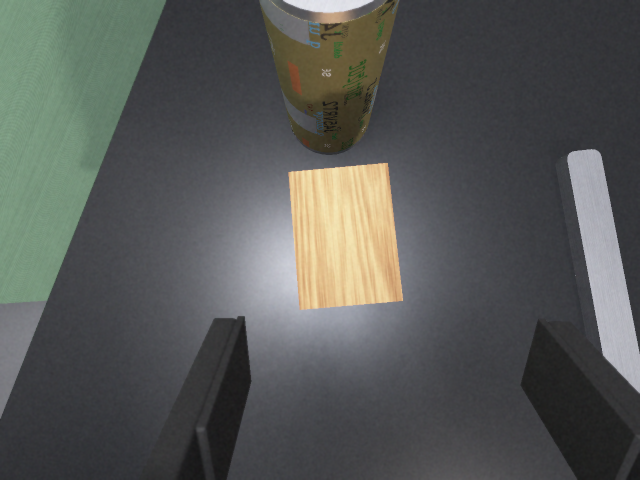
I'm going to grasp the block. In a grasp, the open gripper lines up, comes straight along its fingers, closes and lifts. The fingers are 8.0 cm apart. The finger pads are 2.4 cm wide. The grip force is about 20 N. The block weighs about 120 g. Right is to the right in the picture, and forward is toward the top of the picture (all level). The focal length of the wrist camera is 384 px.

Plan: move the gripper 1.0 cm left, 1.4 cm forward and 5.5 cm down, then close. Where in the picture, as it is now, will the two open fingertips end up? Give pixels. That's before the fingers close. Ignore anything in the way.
(253, 293) and (437, 295)

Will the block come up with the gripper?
No.

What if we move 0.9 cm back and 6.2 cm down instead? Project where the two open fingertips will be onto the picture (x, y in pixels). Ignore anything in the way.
(277, 345) and (457, 347)

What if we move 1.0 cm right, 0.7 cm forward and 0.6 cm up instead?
(280, 326) and (573, 328)

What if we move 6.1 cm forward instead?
(252, 146) and (516, 146)
